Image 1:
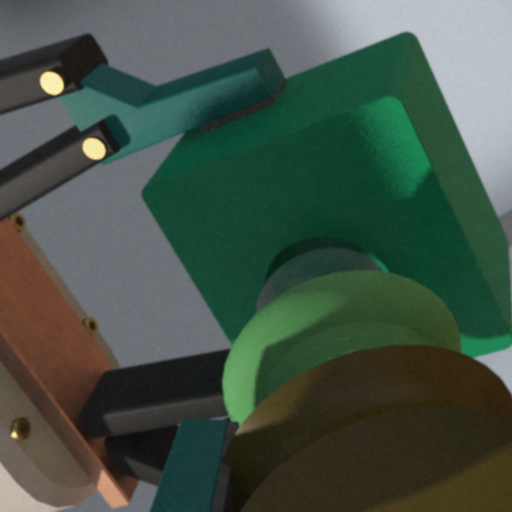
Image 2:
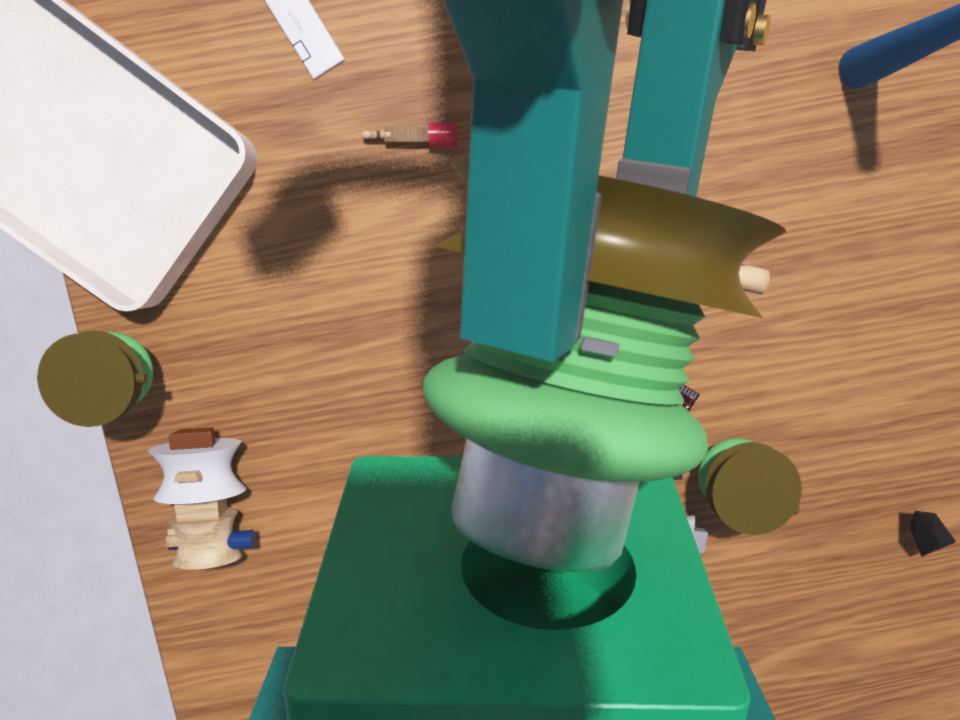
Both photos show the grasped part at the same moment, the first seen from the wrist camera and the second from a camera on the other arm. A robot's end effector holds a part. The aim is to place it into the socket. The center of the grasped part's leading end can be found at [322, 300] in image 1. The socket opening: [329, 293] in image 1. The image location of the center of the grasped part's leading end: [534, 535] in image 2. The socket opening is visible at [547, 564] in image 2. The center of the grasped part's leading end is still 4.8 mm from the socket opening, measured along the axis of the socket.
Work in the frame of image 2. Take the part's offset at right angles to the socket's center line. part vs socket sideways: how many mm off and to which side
2 mm, left

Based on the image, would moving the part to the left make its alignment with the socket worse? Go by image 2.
Yes

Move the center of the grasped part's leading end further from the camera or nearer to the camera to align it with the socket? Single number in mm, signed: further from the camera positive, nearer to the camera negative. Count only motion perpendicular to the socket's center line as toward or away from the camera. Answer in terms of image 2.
0

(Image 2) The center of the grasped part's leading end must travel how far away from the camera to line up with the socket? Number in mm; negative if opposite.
0

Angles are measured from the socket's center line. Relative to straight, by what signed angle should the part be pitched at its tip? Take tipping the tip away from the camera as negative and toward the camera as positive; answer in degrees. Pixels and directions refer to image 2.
-19°
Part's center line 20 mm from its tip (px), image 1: [348, 383]
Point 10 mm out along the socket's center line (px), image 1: [320, 328]
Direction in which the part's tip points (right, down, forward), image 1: [-0.23, -0.46, 0.86]
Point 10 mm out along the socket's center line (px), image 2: [550, 506]
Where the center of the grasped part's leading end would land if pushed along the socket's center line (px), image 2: [533, 562]
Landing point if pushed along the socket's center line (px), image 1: [327, 284]

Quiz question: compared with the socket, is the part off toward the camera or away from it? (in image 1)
Toward it
